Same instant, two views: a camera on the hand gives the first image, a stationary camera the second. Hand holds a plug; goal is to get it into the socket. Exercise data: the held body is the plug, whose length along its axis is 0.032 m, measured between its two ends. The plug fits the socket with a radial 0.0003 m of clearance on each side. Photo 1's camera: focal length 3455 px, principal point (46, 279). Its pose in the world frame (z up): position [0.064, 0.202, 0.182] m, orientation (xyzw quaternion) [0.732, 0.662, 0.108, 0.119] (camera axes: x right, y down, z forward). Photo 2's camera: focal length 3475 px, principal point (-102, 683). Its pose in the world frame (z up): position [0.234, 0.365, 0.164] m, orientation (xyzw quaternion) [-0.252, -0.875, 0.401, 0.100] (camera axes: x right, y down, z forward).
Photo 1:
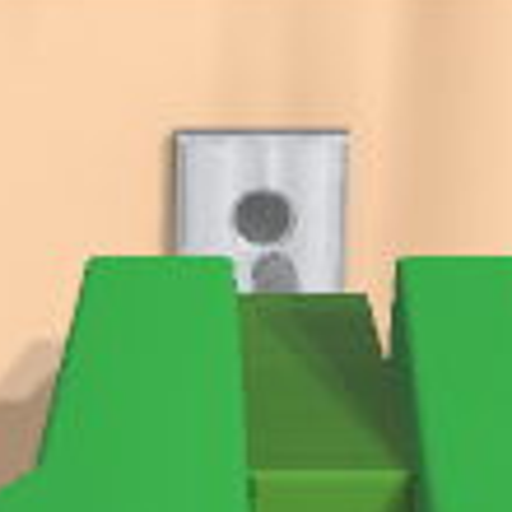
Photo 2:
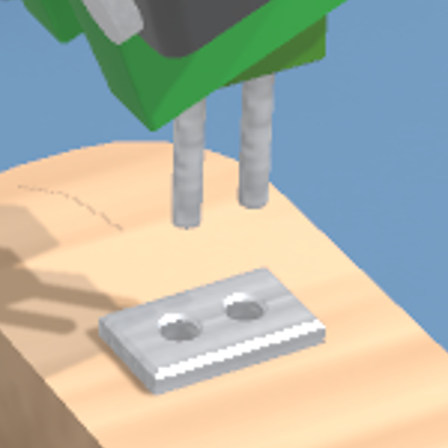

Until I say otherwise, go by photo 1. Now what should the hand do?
It's lined up and straight, so guide it straight in.
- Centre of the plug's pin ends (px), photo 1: (272, 326)
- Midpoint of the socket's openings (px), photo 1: (261, 271)
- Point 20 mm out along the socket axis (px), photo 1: (289, 422)
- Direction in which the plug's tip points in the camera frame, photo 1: [0.00, -0.32, 0.95]
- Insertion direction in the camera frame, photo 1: [0.00, -0.32, 0.95]
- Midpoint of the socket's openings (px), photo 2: (212, 317)
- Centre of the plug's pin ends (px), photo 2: (219, 210)
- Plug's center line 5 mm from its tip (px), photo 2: (222, 147)
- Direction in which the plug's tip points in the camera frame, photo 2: [0.03, 0.75, 0.66]
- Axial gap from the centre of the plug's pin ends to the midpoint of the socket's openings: 0.0086 m
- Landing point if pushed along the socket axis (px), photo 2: (215, 316)
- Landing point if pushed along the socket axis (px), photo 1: (261, 266)
